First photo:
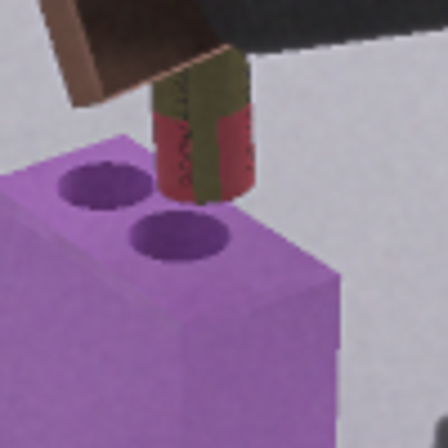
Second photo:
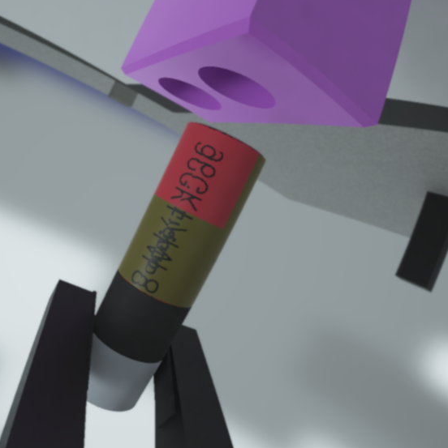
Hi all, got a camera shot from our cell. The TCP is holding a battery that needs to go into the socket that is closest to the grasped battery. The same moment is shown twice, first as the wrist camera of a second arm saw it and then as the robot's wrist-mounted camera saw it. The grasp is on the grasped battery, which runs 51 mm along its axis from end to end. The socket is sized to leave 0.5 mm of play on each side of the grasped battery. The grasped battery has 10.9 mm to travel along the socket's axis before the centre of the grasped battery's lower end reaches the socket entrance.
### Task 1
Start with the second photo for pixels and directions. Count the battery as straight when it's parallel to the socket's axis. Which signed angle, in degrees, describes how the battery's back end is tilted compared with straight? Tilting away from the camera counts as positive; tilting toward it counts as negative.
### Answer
+4.4°
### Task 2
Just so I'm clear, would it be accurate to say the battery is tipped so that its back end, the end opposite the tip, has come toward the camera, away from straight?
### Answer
No
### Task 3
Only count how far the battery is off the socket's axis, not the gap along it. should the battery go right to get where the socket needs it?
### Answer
no
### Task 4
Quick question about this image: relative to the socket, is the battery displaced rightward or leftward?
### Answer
It's displaced rightward.
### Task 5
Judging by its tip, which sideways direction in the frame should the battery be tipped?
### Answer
Left
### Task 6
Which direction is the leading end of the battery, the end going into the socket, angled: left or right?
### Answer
right
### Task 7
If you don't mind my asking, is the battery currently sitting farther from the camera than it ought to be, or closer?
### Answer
closer
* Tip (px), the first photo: (206, 185)
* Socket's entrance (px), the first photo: (178, 235)
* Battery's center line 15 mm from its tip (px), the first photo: (200, 88)
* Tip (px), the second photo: (227, 140)
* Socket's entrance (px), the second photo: (236, 88)
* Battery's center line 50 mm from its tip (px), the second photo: (101, 388)
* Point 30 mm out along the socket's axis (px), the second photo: (169, 238)
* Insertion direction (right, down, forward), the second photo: [0.41, -0.91, -0.09]
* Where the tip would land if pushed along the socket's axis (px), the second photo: (251, 83)
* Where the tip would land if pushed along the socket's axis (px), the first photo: (206, 250)
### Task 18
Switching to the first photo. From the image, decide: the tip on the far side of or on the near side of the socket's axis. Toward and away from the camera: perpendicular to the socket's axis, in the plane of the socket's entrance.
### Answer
Near side
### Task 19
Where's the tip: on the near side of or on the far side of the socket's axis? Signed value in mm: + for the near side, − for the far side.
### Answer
4.3
